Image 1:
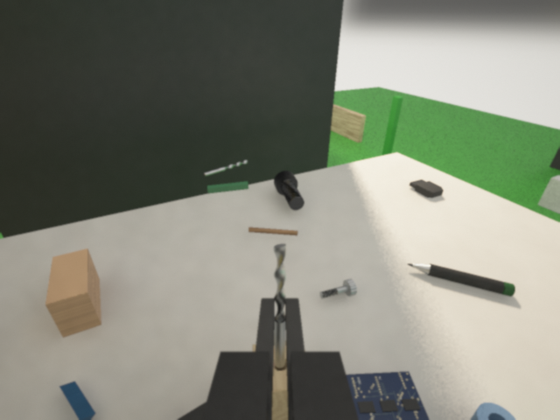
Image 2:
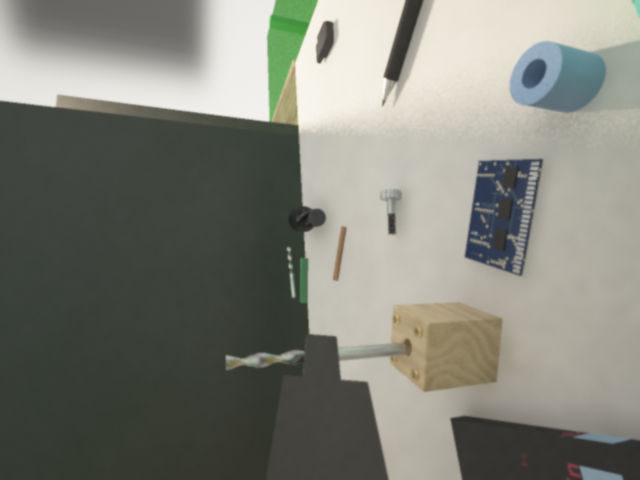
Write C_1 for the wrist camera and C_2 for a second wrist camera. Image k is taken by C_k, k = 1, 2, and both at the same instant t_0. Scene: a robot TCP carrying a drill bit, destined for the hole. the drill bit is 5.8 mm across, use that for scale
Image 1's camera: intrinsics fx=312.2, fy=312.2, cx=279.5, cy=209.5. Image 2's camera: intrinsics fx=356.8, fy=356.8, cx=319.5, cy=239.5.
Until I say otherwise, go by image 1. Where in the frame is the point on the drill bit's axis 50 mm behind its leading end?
(279, 297)
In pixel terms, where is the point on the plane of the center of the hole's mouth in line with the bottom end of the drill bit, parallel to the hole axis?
(279, 365)
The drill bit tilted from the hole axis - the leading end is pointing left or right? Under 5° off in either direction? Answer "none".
none
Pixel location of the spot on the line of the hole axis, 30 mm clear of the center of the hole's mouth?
(281, 328)
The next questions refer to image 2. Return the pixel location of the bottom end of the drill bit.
(404, 348)
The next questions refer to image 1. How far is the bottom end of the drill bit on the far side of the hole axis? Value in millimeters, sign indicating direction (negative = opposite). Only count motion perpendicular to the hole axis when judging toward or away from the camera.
-1
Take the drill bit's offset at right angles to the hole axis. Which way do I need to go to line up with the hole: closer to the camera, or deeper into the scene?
Deeper into the scene.
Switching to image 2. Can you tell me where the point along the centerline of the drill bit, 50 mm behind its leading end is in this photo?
(299, 357)
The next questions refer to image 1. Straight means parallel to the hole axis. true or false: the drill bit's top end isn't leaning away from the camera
false
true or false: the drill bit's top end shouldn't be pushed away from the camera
true
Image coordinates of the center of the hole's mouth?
(280, 364)
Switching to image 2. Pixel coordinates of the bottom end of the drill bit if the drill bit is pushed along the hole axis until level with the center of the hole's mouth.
(408, 348)
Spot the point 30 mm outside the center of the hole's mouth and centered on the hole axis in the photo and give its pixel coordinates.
(347, 351)
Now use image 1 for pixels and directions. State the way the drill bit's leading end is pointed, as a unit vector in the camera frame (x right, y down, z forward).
[0.00, 0.87, 0.48]
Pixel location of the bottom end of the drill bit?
(279, 363)
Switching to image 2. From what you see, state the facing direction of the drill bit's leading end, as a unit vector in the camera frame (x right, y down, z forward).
[0.96, 0.02, 0.28]
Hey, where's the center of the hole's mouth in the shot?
(406, 346)
